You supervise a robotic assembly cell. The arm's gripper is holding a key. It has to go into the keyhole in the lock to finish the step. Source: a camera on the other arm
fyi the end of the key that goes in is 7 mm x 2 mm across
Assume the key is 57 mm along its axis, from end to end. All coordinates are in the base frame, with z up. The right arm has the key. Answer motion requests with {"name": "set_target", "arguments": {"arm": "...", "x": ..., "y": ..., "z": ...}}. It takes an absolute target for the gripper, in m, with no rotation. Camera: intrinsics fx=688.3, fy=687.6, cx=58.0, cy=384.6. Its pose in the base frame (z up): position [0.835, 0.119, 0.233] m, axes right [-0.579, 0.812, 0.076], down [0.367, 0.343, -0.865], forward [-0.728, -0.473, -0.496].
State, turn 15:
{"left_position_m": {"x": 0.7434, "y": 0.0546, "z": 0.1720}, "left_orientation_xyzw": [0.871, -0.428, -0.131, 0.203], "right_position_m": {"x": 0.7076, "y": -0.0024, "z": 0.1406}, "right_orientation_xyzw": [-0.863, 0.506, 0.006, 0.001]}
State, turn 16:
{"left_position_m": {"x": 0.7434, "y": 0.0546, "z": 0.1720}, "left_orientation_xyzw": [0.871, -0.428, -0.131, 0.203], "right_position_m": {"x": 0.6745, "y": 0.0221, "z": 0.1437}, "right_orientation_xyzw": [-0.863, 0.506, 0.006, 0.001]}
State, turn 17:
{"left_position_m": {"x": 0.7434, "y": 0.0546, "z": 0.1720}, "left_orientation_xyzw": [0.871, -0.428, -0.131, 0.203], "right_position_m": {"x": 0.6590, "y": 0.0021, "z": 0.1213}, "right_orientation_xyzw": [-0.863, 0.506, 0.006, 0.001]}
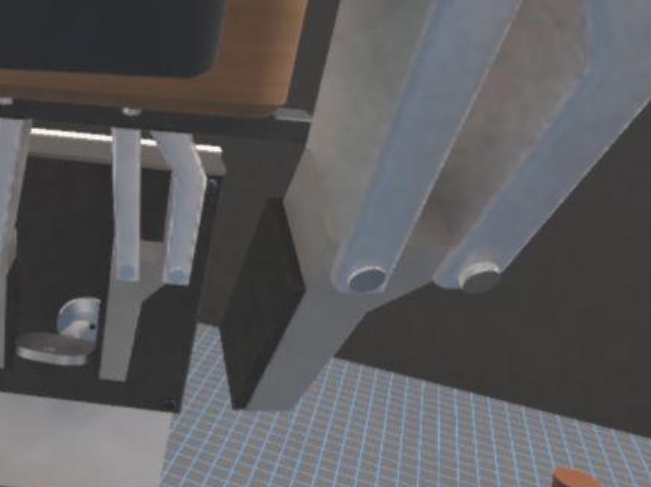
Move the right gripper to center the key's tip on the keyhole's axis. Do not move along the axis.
{"name": "set_target", "arguments": {"arm": "right", "x": 0.6588, "y": 0.0025, "z": 0.1189}}
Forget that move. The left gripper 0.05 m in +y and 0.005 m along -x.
{"name": "set_target", "arguments": {"arm": "left", "x": 0.7384, "y": 0.1046, "z": 0.1720}}
